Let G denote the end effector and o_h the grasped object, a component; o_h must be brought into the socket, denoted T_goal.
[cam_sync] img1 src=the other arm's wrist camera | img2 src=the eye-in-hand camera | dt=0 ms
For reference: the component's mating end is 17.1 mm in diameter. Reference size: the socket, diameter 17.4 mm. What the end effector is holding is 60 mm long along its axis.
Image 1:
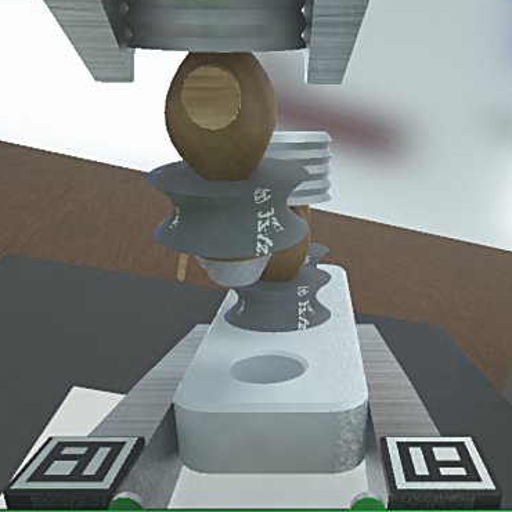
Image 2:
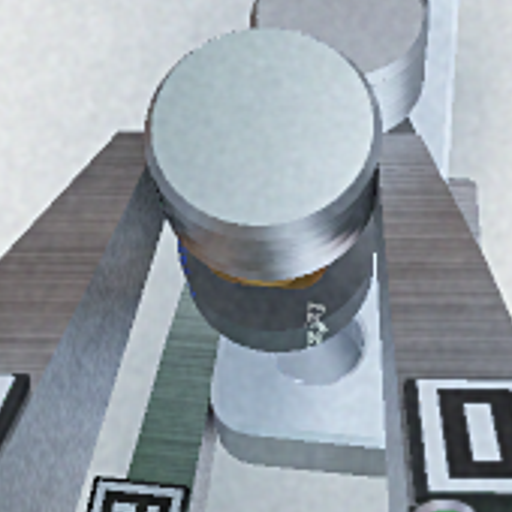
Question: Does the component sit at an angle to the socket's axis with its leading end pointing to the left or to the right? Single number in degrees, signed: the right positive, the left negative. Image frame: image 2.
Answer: 0.9
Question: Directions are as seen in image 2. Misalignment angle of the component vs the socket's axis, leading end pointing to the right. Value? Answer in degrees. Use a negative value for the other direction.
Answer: 0.9
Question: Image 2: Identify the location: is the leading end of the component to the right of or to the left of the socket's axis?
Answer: left
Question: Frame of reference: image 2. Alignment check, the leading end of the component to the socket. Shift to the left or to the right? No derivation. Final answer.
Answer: right
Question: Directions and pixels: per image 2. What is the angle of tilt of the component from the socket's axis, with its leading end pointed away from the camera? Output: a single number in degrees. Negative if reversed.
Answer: 9.6
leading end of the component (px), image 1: (235, 276)
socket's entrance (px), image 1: (266, 365)
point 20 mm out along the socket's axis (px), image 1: (263, 281)
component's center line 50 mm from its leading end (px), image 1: (216, 4)
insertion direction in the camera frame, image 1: [0.00, 0.93, 0.37]
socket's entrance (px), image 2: (317, 339)
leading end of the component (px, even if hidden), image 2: (282, 283)
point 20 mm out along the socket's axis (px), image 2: (316, 287)
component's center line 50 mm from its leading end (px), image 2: (266, 158)
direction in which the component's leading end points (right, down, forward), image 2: [0.01, 0.42, 0.91]
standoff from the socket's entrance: 21.3 mm
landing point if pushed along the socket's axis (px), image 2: (286, 339)
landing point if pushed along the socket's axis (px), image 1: (240, 366)
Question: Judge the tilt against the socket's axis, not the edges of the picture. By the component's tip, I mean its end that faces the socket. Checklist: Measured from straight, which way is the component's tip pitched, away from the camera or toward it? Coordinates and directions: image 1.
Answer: The tip is pitched 9.6° away from the camera.
